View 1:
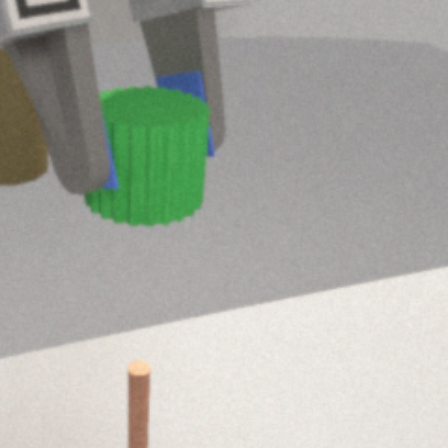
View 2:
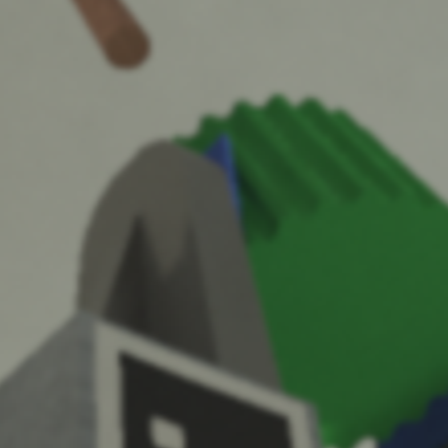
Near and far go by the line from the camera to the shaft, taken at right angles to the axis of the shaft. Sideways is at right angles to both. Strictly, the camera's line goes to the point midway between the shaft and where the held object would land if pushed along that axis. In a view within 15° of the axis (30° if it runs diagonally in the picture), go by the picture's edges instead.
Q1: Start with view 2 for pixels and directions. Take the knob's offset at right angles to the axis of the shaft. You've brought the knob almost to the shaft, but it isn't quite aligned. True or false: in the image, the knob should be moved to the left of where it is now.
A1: True
